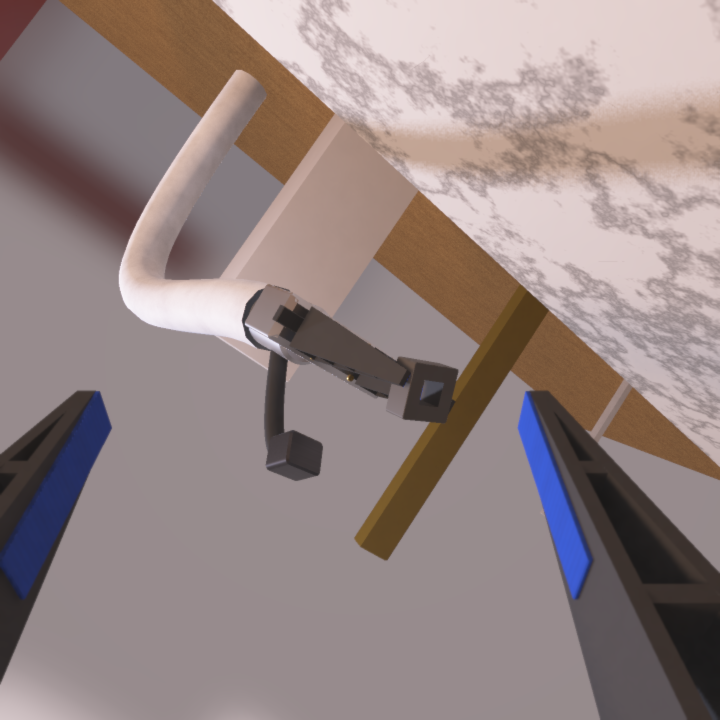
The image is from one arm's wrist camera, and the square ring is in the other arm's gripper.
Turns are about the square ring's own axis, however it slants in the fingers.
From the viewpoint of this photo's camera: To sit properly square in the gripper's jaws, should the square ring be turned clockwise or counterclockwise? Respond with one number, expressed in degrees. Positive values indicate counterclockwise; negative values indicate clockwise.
-18
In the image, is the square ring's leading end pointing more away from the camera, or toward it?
toward
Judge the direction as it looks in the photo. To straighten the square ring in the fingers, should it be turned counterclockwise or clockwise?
clockwise
